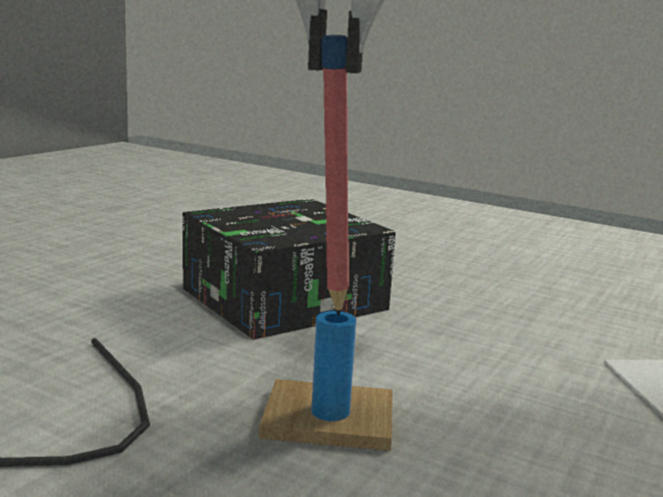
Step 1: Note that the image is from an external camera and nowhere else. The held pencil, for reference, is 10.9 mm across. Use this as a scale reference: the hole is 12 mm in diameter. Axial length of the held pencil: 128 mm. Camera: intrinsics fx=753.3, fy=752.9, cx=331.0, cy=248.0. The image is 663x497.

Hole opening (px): (336, 318)
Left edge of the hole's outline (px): (323, 317)
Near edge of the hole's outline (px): (335, 323)
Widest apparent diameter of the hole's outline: 25 px
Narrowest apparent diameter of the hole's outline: 9 px
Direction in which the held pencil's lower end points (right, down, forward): [0.02, 0.93, 0.38]
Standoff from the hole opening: 3 mm
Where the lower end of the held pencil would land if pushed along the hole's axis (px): (338, 321)
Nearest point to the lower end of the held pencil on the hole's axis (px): (336, 312)
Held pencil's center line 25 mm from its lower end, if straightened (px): (341, 265)
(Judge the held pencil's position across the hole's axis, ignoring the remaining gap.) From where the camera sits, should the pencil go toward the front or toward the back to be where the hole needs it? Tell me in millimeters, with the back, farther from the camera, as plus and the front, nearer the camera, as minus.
+4 mm
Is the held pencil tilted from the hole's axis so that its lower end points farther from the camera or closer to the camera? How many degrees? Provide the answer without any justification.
5.5 degrees farther
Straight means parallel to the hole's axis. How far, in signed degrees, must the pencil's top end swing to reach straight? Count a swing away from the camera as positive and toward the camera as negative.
+5.5°
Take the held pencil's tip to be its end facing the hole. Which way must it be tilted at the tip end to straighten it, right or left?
left
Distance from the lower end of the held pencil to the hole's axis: 4 mm
